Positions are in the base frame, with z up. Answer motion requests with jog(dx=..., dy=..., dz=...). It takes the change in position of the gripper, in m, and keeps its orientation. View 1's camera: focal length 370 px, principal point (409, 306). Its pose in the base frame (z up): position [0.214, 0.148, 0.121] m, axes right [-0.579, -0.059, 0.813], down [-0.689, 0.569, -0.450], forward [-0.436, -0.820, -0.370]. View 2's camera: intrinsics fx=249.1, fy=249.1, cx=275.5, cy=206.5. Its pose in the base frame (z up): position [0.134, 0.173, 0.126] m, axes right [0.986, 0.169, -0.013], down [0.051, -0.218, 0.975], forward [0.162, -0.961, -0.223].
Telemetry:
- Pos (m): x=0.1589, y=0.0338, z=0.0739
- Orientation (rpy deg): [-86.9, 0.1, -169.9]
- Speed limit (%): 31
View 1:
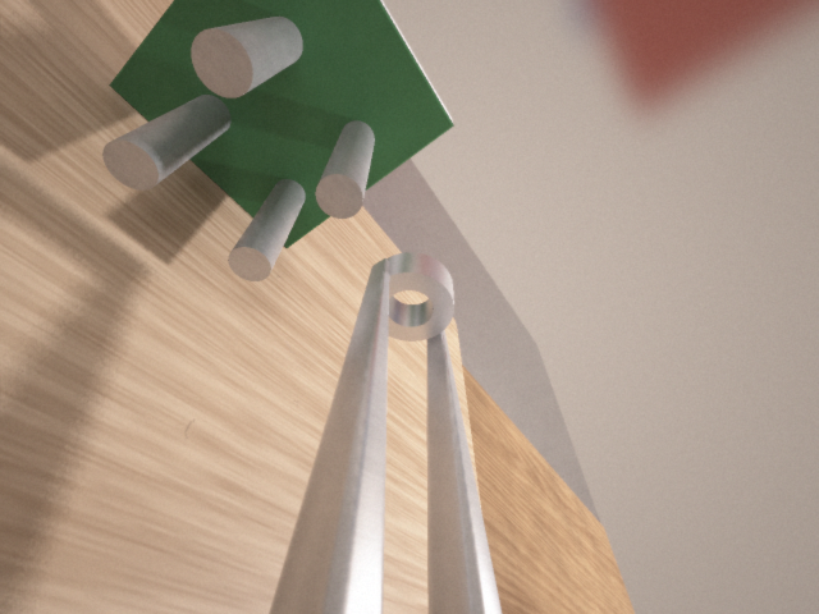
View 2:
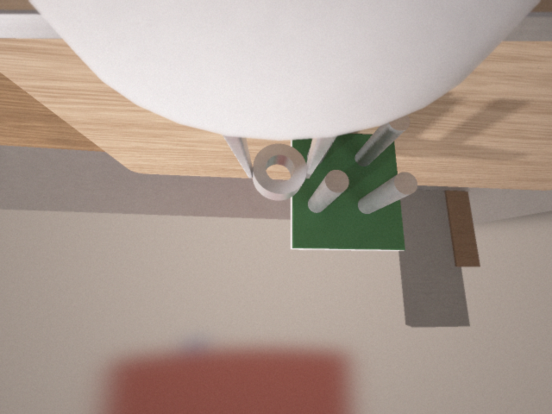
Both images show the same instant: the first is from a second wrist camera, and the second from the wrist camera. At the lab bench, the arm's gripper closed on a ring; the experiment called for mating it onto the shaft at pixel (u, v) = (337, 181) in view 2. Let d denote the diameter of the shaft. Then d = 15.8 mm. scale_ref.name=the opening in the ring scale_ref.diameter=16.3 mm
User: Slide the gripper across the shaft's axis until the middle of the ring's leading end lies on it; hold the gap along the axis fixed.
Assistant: jog(dx=0.0392, dy=0.0048, dz=-0.0016)
